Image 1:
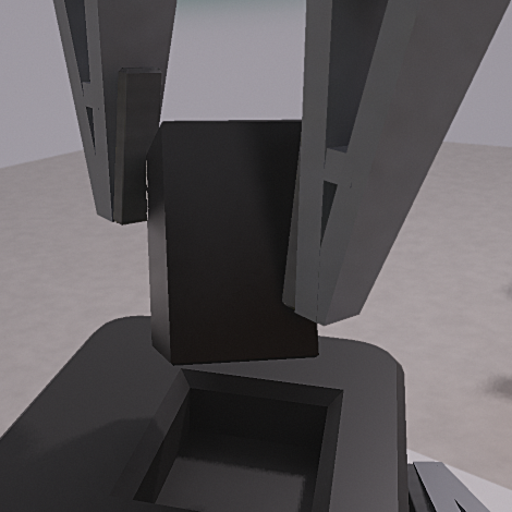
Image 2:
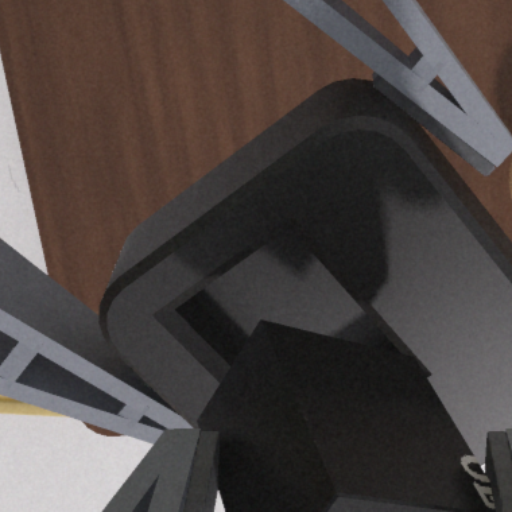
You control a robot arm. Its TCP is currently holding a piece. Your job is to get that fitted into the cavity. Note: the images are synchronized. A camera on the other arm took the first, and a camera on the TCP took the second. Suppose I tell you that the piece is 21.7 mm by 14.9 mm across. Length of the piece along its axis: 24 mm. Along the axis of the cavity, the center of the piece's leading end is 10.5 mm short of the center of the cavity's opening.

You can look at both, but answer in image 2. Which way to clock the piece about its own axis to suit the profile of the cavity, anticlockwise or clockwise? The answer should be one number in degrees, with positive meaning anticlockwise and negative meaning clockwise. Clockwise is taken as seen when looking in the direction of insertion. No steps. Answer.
-22
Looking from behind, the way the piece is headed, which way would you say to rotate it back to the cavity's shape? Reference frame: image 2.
Clockwise.
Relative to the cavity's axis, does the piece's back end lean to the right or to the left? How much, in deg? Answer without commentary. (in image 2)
right, 19°
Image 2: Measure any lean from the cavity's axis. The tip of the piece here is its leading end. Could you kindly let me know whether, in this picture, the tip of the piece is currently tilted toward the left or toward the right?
The tip is tilted toward the left.
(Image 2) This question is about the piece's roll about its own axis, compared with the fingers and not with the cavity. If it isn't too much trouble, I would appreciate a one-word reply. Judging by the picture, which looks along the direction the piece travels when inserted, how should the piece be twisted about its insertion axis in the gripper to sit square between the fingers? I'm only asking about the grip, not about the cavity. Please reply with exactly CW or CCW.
CCW
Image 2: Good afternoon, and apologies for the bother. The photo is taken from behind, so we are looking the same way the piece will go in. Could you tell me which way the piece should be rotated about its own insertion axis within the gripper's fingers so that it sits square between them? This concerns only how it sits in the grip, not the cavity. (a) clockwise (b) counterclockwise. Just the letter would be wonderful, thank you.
b
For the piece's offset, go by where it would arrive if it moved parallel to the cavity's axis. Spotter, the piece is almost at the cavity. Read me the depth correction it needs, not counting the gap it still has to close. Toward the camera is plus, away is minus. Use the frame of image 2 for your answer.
-1.2 mm
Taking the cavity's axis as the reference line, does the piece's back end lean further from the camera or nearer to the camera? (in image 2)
further
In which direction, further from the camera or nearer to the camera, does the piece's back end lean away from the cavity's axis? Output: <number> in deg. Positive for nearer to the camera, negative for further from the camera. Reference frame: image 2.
-10
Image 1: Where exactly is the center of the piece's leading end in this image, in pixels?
[226, 352]
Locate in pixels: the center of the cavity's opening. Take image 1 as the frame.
[240, 436]
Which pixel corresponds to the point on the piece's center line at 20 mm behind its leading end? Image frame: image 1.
[218, 175]
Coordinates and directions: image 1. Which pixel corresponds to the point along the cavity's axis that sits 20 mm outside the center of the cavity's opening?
[247, 274]
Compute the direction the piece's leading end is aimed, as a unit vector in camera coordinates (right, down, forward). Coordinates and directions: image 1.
[0.04, 1.00, -0.04]
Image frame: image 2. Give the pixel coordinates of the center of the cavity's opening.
[294, 345]
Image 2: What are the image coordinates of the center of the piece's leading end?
[308, 386]
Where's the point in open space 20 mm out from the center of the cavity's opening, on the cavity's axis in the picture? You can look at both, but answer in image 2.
[292, 448]
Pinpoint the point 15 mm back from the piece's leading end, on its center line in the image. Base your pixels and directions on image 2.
[354, 487]
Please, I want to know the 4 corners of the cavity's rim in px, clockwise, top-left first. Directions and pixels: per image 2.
[172, 317], [289, 233], [412, 372], [300, 446]
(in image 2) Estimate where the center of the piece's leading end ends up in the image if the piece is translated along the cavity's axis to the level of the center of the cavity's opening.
[308, 336]
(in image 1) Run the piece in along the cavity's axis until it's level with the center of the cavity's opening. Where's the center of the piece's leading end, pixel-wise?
[223, 433]
